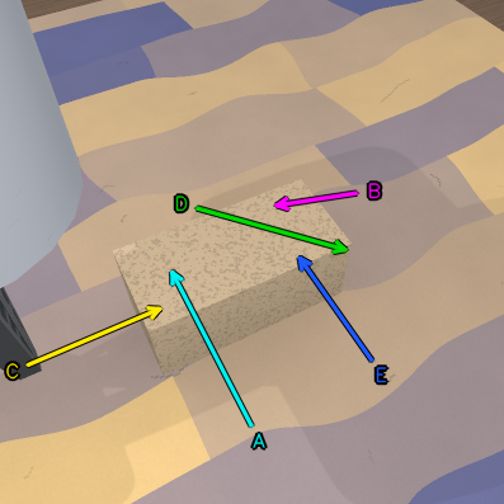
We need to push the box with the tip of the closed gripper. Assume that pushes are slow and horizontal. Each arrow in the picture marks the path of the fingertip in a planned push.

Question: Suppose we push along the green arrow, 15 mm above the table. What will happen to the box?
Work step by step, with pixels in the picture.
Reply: The push goes from (197, 208) to (345, 249).
In the picture, it goes mostly right.
The center of mass is at (234, 273).
The push's line passes above the center of mass.
Pushing right, above the center of mass, turns it clockwise.
Answer: It slides, and turns clockwise by about 35° (seen from above).
